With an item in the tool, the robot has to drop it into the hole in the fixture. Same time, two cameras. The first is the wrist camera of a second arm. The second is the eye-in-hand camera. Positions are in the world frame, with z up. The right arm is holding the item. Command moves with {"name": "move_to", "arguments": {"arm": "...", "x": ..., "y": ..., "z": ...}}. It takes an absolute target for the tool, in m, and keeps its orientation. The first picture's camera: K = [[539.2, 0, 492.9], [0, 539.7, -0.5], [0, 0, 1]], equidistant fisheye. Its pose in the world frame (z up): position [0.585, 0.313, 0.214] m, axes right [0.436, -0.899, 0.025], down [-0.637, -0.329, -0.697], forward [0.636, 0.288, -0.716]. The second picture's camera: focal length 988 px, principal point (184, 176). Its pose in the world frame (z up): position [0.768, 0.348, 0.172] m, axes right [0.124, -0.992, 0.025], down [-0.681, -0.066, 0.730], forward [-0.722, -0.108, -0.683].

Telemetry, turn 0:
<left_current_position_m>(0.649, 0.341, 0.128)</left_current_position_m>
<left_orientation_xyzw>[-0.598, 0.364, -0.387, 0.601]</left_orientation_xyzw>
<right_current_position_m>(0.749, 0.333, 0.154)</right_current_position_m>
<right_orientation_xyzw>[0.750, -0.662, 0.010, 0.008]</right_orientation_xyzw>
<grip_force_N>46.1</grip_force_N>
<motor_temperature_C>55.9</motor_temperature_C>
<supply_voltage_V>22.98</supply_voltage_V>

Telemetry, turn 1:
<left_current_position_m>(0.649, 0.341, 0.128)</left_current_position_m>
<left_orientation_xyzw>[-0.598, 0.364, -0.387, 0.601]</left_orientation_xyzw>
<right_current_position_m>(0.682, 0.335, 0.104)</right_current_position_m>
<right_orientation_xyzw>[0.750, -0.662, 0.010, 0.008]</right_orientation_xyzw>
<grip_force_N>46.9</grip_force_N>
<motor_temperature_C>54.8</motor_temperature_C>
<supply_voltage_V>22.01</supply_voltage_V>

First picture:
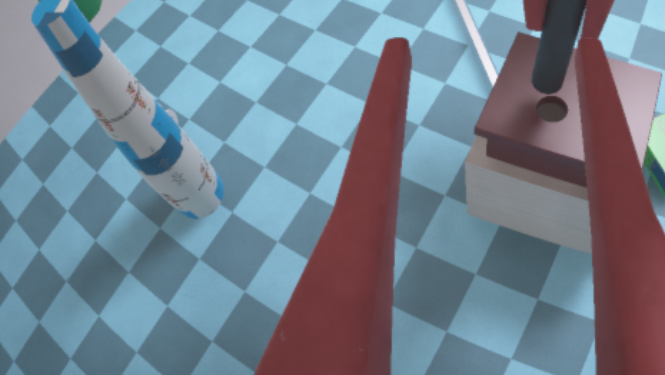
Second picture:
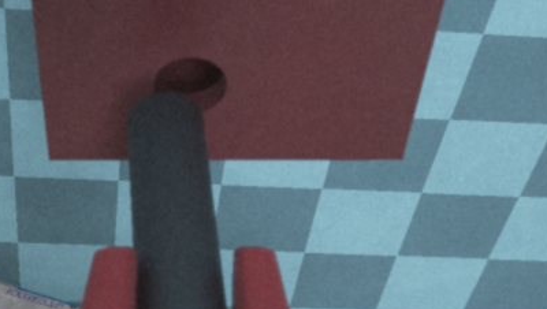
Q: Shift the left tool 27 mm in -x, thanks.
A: {"name": "move_to", "arguments": {"arm": "left", "x": 0.622, "y": 0.341, "z": 0.128}}

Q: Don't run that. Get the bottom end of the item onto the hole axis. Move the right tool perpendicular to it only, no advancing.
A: {"name": "move_to", "arguments": {"arm": "right", "x": 0.680, "y": 0.331, "z": 0.104}}

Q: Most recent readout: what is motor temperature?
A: 54.8 C
